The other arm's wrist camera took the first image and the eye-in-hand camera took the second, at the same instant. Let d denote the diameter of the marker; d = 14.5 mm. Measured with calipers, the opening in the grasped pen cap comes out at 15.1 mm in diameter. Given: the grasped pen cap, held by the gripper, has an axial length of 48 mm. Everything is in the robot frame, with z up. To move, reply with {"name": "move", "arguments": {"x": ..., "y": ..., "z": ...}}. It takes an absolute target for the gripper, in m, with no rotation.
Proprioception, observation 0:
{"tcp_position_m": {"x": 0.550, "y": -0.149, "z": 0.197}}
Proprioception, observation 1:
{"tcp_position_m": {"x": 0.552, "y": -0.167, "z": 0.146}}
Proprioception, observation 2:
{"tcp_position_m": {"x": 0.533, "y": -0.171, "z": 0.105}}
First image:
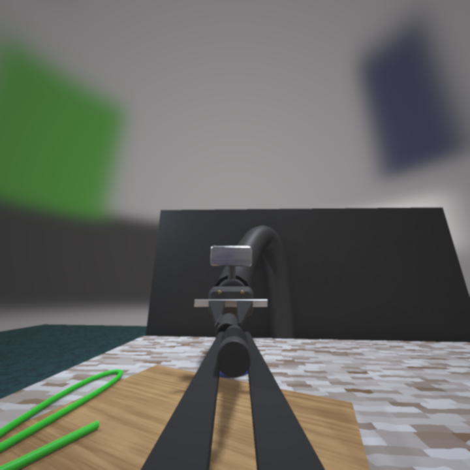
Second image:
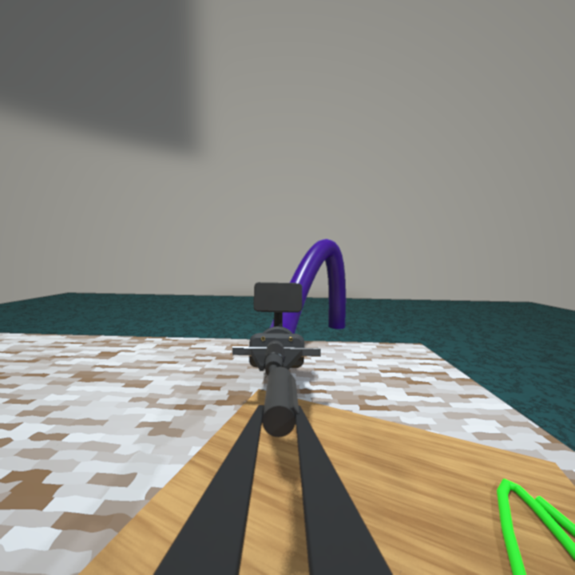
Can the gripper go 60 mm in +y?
{"name": "move", "arguments": {"x": 0.533, "y": -0.111, "z": 0.105}}
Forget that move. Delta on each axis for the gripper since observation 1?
{"x": -0.019, "y": -0.004, "z": -0.041}
